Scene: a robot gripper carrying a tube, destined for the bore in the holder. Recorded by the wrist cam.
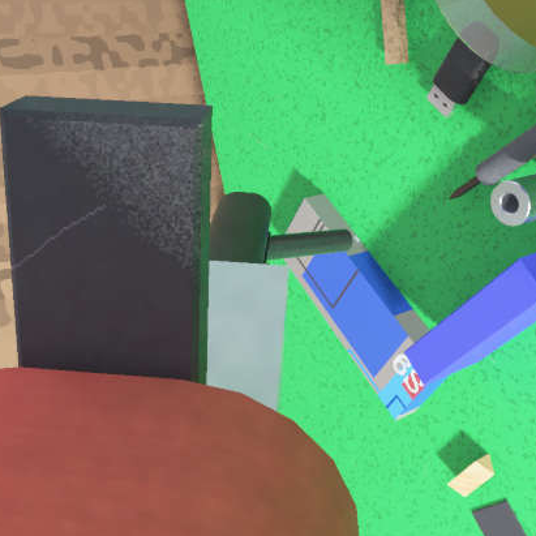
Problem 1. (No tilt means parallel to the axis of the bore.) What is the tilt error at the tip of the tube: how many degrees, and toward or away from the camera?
4° away from the camera
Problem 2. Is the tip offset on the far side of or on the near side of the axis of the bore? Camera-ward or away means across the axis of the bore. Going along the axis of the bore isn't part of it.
Far side
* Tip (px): (344,240)
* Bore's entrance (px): (509,203)
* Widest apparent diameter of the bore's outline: 20 px
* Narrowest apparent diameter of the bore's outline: 17 px
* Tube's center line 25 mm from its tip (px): (277,247)
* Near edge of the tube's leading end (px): (352,238)
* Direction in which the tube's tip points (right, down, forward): [0.78, -0.05, 0.62]
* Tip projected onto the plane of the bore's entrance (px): (503,199)
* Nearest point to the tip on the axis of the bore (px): (350,245)
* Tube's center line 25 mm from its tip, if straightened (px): (275,258)
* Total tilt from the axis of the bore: 7°
